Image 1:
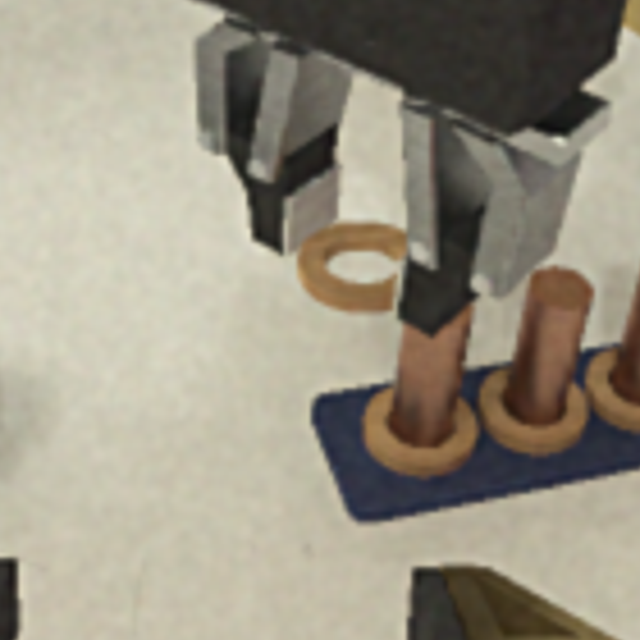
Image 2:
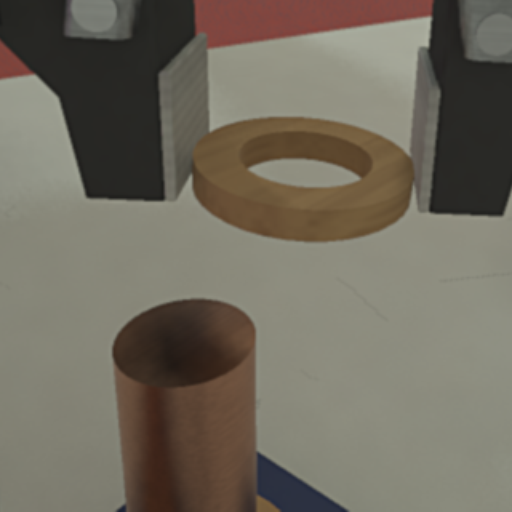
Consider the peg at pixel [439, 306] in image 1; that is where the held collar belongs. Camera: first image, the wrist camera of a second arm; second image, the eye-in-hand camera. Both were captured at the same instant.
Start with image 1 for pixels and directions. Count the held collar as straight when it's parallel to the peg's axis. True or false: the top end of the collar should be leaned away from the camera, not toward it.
False

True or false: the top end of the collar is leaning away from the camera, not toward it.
True

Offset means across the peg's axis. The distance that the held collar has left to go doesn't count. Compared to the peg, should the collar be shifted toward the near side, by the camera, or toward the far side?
Toward the far side, 7.5 mm.

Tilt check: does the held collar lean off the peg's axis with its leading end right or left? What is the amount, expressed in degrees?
3 degrees right

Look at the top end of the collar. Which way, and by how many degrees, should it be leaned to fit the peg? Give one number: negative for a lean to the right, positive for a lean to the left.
-3°

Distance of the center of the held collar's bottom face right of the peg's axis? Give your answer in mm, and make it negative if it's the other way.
-18.5

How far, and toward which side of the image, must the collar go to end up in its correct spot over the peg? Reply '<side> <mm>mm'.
right 18.5mm

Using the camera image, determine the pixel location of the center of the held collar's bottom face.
(362, 274)

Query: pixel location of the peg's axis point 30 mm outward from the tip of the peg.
(455, 203)

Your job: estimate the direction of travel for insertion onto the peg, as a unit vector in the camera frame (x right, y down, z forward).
[-0.02, 0.72, 0.70]

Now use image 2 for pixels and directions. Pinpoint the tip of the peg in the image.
(186, 339)

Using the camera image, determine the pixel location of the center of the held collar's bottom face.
(304, 186)

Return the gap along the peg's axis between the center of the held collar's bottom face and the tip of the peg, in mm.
12.8

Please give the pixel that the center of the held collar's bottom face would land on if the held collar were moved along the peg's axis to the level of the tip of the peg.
(301, 269)

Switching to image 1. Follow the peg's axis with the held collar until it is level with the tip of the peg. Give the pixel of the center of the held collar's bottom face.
(357, 317)

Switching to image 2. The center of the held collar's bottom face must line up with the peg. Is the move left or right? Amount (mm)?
14.5 mm left

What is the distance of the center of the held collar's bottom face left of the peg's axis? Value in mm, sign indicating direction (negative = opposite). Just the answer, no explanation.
-14.5

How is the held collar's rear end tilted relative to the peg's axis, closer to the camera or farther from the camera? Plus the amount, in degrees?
1 degree closer

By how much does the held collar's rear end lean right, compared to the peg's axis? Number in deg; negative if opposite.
4

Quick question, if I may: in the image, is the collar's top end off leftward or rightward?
It is off 4° rightward.
